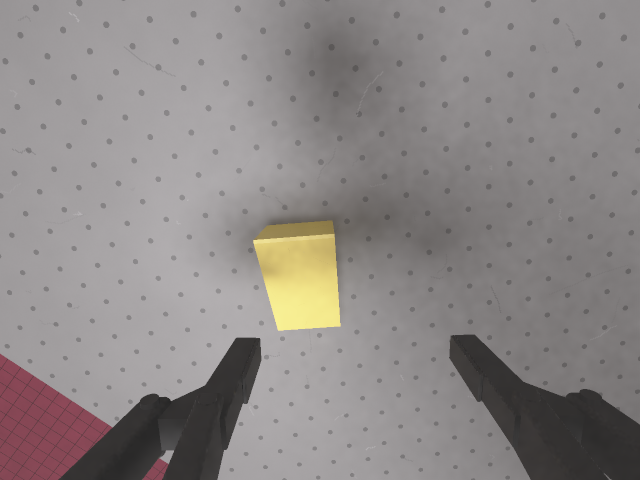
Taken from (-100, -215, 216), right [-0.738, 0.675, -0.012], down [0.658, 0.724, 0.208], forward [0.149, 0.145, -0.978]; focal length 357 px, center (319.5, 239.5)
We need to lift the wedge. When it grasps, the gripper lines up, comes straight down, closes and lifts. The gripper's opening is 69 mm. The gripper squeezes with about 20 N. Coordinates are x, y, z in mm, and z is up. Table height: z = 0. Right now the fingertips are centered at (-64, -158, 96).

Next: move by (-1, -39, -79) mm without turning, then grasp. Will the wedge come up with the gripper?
Yes
